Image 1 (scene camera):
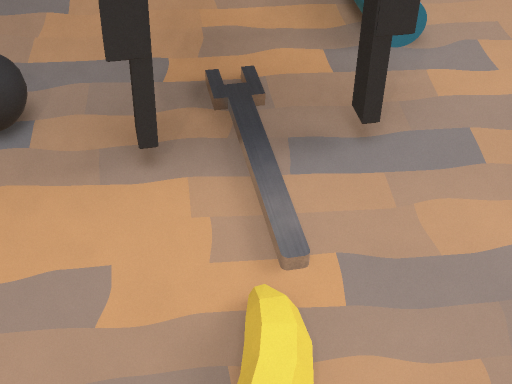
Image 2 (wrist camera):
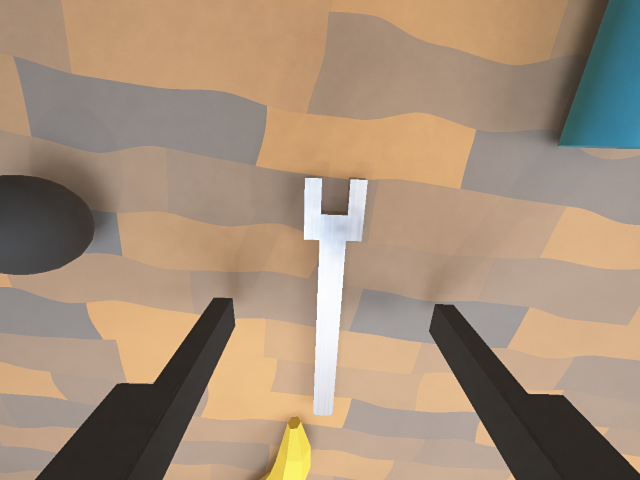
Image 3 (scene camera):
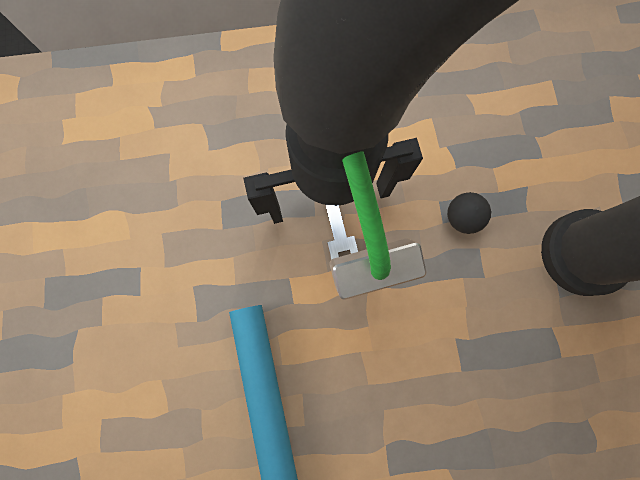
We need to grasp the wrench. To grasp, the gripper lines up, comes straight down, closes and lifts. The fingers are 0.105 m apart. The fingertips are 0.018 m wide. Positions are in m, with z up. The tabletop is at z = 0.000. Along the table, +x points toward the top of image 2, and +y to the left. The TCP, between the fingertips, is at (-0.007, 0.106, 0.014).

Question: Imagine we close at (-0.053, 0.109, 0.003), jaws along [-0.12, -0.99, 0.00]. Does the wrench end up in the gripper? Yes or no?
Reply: Yes
